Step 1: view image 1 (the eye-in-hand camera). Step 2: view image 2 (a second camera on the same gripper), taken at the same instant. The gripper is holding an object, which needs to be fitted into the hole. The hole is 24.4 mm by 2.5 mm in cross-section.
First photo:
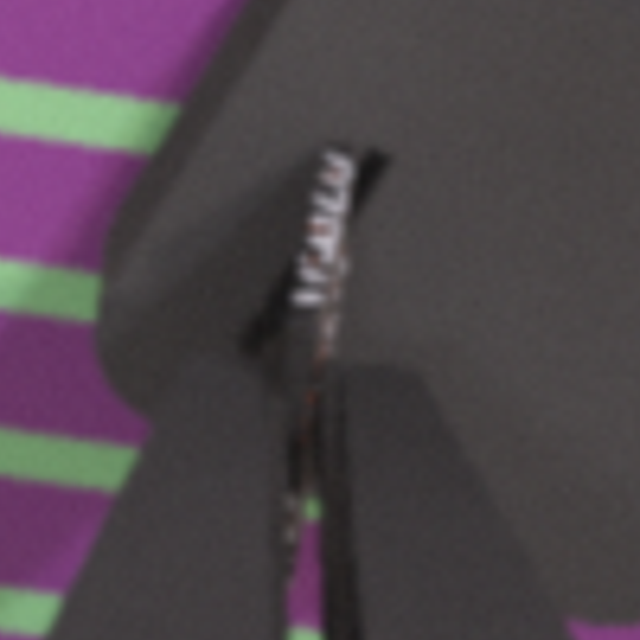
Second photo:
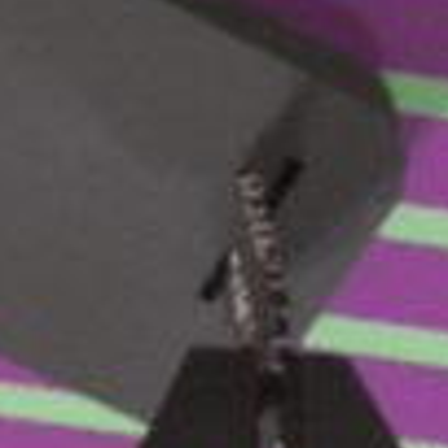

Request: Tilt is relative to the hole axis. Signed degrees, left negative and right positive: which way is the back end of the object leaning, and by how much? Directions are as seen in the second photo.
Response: +7°

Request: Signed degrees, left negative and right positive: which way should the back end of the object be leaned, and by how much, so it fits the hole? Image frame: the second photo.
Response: -7°

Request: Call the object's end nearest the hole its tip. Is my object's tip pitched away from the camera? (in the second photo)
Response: No.

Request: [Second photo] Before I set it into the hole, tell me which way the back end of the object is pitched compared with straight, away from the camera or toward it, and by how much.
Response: Away from the camera by 3°

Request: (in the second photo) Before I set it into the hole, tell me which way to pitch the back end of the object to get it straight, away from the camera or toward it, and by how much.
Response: Toward the camera by 3°

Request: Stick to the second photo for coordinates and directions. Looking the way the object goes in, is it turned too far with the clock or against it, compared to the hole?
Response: Against it

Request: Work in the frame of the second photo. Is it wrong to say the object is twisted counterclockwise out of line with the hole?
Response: No

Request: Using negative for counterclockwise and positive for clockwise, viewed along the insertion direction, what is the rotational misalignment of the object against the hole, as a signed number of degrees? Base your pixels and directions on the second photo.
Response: -26°

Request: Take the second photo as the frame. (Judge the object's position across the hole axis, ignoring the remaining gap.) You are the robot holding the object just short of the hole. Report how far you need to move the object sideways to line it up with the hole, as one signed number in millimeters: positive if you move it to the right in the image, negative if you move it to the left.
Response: +1.7 mm
